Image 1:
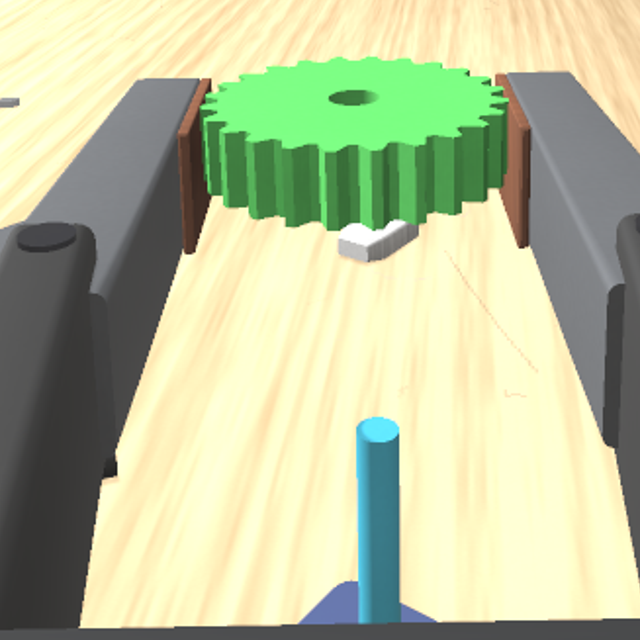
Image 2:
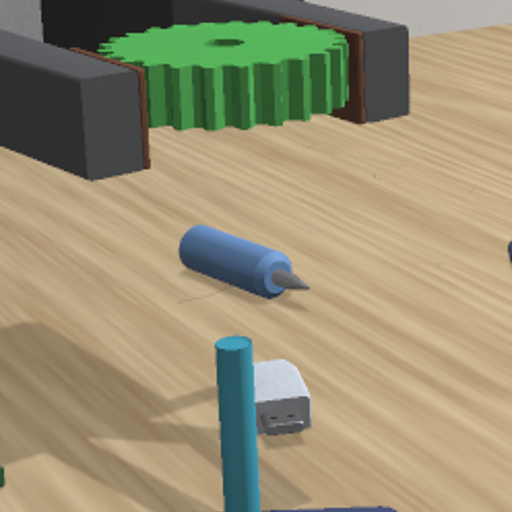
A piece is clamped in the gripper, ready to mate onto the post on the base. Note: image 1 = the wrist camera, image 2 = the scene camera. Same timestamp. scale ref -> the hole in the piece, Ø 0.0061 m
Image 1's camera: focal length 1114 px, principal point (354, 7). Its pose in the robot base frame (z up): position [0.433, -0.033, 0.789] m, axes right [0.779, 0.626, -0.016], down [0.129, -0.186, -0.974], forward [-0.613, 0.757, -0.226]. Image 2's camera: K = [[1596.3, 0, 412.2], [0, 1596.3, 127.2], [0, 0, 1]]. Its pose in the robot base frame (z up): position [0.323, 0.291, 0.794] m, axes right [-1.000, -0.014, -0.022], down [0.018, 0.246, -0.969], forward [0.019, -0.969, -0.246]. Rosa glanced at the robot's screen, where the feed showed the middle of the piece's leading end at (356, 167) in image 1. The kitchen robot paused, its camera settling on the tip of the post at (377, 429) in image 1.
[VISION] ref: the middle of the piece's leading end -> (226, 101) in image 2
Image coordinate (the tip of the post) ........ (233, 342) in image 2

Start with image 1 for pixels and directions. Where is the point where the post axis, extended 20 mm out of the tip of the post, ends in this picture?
(375, 286)
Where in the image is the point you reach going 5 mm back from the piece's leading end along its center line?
(354, 127)
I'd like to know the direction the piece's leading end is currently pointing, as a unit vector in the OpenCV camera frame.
[0.03, 0.97, 0.23]
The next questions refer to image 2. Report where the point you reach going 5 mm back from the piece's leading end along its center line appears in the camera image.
(224, 68)
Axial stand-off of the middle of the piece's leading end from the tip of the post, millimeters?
37 mm
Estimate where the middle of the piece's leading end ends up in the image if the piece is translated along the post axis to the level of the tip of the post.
(238, 335)
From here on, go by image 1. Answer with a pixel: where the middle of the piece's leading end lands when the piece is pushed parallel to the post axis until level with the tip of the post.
(360, 439)
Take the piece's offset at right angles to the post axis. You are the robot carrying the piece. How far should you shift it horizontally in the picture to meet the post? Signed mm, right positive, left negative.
+2 mm
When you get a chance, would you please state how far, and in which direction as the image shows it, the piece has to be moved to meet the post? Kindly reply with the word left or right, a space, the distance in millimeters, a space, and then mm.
right 2 mm
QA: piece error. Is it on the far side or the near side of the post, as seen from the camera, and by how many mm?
Near side, 2 mm
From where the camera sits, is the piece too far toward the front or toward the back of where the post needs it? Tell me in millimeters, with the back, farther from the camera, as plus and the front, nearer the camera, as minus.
-2 mm
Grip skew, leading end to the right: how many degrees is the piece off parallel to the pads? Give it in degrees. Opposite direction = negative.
1
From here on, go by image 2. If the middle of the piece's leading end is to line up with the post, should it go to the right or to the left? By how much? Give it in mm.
left, 1 mm
